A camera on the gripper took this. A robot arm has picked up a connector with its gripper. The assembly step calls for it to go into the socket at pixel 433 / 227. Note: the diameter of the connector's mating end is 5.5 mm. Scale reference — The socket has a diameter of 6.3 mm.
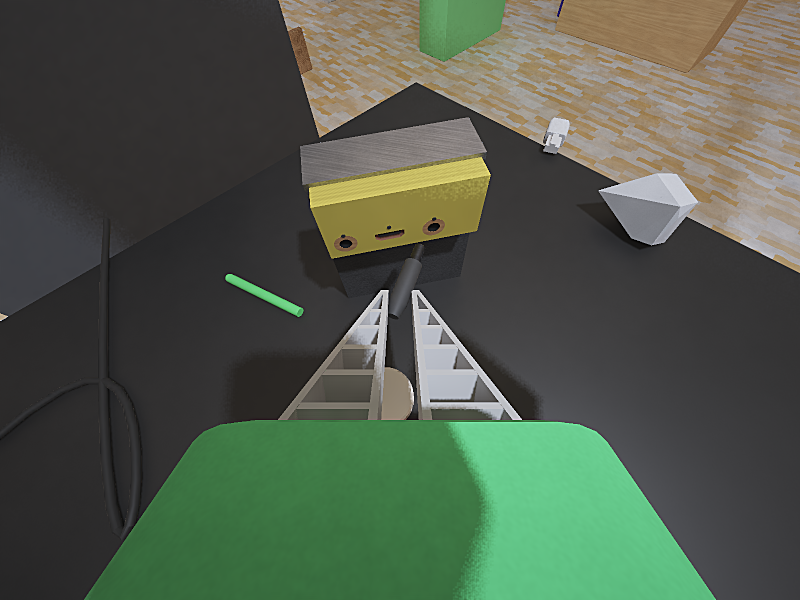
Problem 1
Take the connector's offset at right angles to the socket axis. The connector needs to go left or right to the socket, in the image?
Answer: Right
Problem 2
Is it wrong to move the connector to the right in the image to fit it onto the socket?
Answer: No
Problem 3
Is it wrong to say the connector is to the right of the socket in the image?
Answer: Yes
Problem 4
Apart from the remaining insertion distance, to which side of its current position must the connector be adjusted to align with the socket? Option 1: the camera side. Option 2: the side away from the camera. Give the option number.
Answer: 1
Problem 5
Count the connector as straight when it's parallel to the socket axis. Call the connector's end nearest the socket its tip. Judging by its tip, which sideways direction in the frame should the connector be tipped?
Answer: Left
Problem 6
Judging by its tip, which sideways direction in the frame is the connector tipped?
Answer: Right
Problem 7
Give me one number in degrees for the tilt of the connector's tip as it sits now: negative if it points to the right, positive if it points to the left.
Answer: -31°
